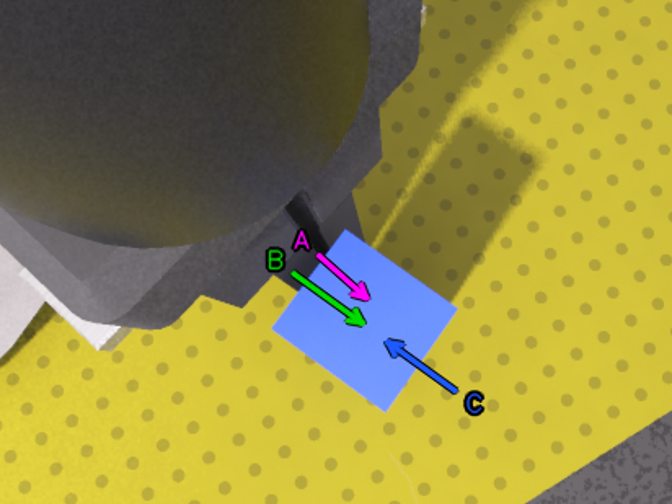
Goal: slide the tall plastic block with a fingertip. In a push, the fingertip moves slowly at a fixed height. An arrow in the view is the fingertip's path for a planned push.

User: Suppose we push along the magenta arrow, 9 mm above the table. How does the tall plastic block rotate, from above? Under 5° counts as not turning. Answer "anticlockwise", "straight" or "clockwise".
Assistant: clockwise
